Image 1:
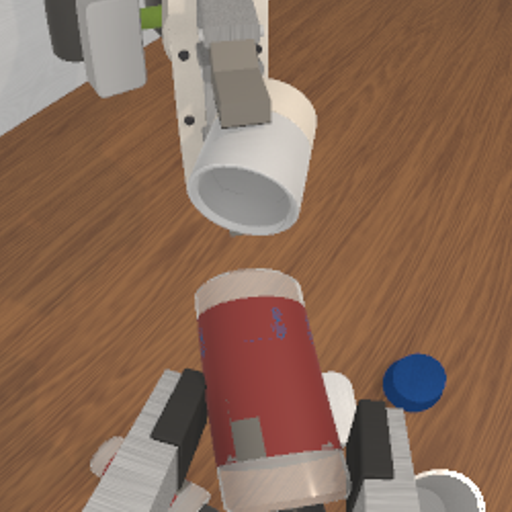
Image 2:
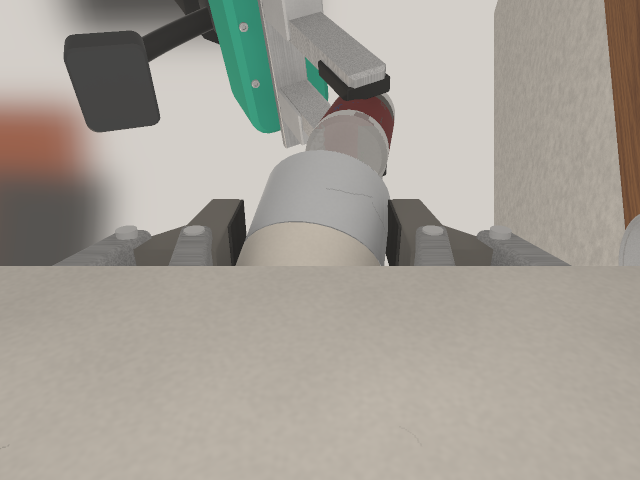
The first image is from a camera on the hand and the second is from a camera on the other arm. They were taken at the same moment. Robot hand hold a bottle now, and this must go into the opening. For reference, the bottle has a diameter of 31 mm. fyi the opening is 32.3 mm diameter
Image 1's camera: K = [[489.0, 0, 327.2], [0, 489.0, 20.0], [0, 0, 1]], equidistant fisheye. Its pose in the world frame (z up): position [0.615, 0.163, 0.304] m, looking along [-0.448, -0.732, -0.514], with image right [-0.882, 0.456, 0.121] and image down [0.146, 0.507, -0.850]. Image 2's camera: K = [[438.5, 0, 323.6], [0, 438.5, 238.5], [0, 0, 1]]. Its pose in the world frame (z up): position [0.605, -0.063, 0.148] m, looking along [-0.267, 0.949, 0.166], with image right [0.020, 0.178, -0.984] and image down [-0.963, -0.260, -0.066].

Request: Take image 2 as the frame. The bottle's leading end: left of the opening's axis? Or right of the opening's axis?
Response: right
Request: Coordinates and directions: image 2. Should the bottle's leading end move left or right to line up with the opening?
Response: left
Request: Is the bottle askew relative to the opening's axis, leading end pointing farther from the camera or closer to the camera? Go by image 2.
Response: closer
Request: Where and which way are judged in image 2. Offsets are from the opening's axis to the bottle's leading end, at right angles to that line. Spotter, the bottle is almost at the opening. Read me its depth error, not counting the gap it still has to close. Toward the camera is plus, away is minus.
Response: -8.3 mm
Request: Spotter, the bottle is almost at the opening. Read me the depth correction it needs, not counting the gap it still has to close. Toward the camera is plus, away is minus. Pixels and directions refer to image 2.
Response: +8.3 mm
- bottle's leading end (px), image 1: (247, 289)
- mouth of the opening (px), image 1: (241, 203)
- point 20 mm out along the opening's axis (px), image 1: (227, 252)
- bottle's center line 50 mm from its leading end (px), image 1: (277, 452)
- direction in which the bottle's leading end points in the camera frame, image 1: [-0.23, -0.53, 0.81]
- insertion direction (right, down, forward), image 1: [0.11, -0.51, 0.85]
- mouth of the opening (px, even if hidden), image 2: (327, 199)
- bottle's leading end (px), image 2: (345, 158)
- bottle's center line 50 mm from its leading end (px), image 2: (360, 123)
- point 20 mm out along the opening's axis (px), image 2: (337, 158)
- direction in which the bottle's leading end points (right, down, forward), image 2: [-0.18, 0.48, -0.86]
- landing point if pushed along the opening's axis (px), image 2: (331, 219)
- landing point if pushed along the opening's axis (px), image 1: (267, 209)
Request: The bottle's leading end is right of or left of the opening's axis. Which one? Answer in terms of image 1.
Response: right
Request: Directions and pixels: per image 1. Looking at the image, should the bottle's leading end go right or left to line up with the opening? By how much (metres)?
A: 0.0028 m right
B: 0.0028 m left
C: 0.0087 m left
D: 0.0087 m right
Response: C
